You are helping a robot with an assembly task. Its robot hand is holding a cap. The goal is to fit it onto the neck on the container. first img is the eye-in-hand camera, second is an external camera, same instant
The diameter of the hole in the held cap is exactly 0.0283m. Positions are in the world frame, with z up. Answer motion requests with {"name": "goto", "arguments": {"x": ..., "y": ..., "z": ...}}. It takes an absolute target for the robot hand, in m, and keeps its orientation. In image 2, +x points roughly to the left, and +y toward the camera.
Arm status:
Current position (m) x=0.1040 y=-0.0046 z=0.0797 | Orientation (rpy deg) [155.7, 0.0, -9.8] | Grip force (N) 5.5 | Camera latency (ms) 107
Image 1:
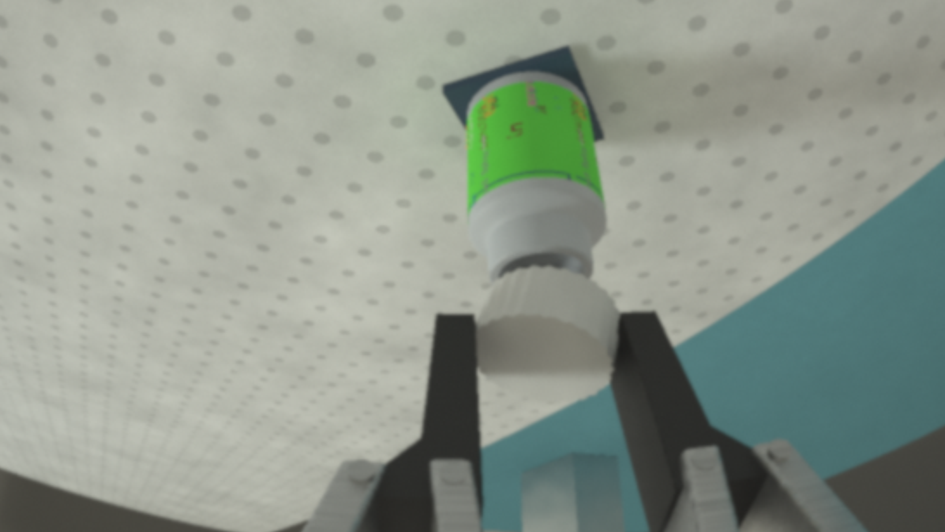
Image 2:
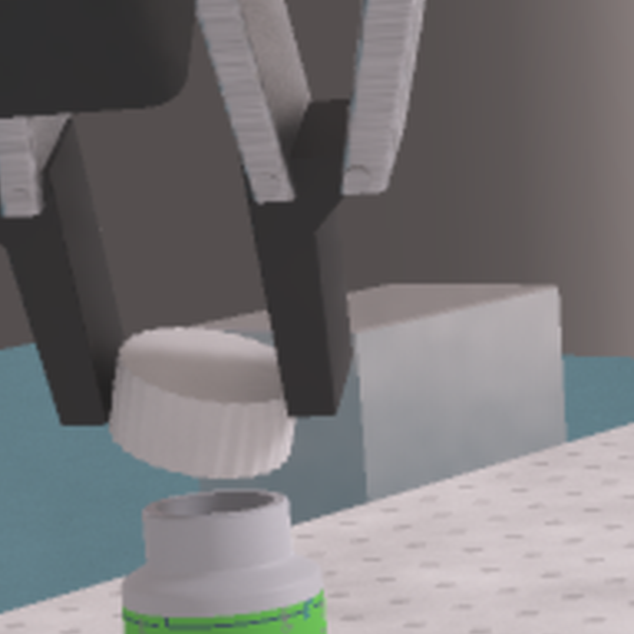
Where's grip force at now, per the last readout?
5.5 N
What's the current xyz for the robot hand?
x=0.1040 y=-0.0046 z=0.0797
